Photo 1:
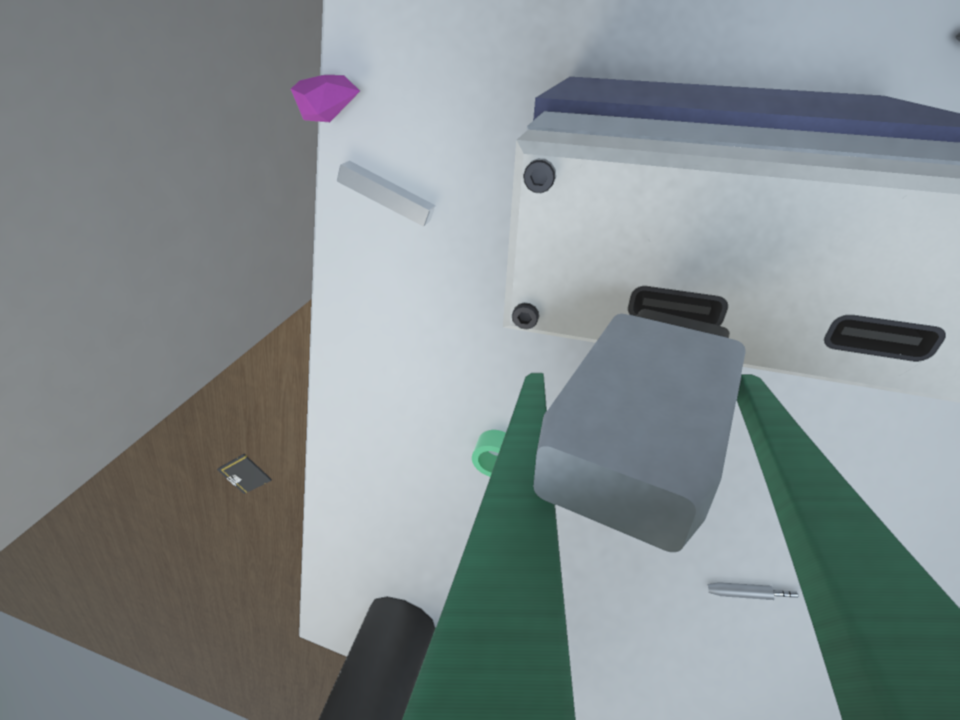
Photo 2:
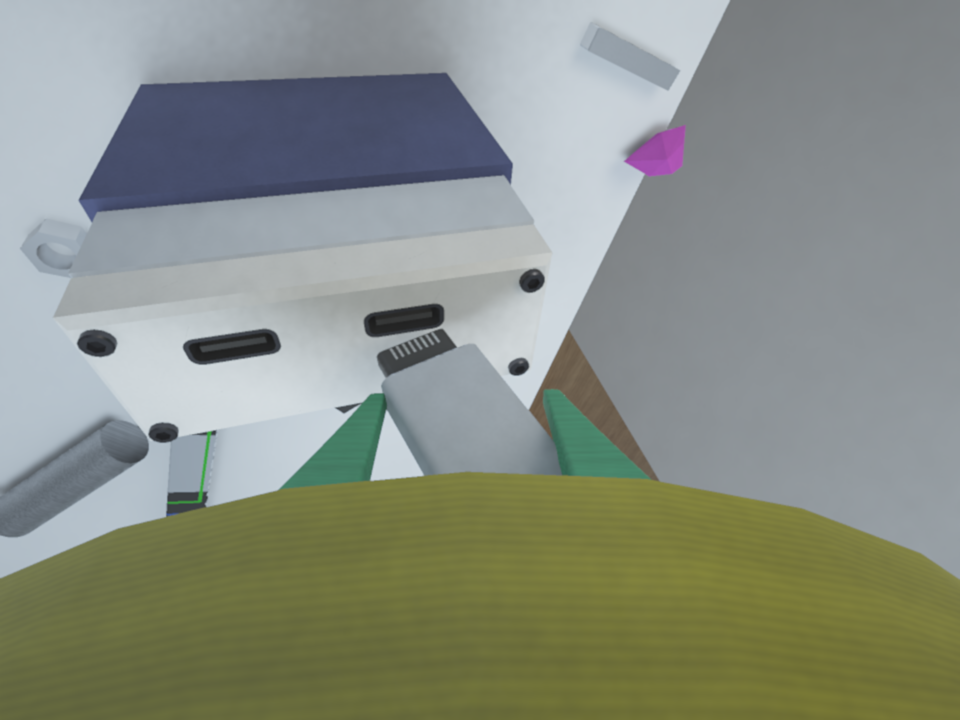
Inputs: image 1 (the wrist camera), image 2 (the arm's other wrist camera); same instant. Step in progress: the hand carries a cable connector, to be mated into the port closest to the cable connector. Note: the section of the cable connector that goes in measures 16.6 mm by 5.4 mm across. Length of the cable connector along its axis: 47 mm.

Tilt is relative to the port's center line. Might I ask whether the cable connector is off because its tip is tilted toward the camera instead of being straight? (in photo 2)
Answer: Yes
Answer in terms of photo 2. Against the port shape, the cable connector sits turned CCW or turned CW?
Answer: CCW
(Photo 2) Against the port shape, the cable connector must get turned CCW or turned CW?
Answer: CW
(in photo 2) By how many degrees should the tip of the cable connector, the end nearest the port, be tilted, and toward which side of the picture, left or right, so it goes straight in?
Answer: 14° to the right
